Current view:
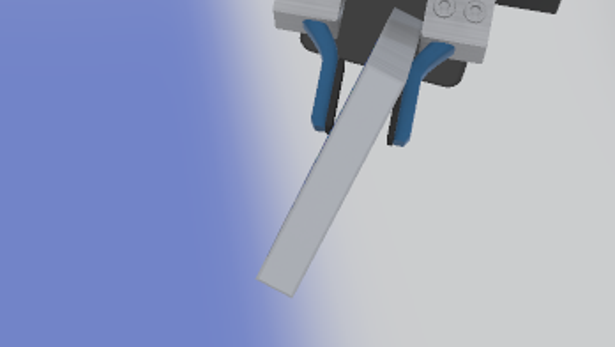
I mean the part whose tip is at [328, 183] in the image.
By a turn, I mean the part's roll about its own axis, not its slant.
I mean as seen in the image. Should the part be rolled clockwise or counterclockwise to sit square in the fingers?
Counterclockwise
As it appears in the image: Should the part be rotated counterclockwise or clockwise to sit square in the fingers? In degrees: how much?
17° counterclockwise
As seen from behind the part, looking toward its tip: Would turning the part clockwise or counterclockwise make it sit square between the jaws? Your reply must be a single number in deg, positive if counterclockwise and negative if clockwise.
-17
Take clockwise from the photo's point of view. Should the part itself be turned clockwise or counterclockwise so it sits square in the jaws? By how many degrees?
17° counterclockwise
